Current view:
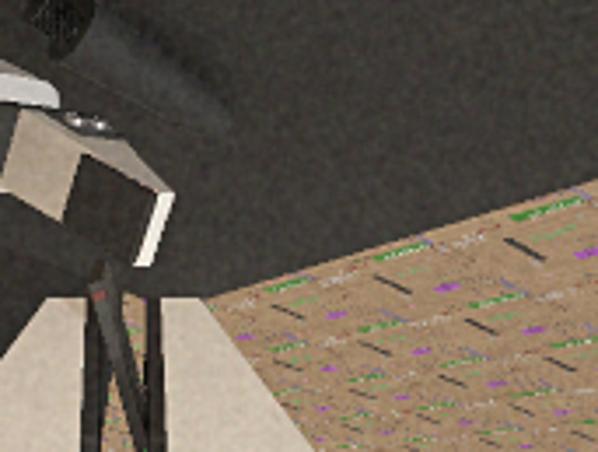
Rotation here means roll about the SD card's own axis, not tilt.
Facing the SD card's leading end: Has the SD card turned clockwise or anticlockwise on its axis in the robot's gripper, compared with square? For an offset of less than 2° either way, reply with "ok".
Clockwise
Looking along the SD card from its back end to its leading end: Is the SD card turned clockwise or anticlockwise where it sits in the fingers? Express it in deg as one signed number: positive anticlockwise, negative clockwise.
16
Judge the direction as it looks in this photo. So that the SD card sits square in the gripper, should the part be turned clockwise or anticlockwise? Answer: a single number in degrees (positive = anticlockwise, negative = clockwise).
-16
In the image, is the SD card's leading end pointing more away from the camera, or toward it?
Away
